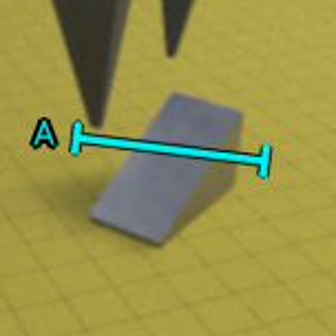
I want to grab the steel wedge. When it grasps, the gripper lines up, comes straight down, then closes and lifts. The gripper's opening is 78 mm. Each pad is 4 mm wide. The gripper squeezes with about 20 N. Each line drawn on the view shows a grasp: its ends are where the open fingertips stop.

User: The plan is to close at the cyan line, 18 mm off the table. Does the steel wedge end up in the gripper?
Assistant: Yes.
